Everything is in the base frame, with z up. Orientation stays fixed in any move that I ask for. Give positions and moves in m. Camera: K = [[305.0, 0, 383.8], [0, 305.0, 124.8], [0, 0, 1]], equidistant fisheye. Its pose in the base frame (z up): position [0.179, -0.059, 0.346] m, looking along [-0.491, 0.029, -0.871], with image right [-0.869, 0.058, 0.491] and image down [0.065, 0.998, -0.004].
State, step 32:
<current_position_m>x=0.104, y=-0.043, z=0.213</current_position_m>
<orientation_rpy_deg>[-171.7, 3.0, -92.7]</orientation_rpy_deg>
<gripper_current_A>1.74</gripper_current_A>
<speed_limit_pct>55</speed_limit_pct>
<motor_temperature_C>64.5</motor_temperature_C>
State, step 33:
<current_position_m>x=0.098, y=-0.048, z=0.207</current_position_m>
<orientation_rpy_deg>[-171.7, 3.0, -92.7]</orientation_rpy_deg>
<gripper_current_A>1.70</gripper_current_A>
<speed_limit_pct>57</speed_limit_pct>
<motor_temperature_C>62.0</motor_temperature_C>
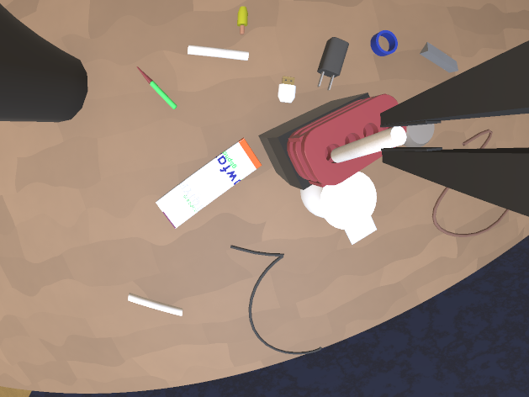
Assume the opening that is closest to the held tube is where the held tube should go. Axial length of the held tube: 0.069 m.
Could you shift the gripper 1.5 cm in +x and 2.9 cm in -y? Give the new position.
x=0.113, y=-0.077, z=0.207

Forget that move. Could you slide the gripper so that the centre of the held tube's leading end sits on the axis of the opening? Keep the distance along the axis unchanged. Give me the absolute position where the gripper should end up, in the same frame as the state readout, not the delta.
x=0.100, y=-0.050, z=0.207
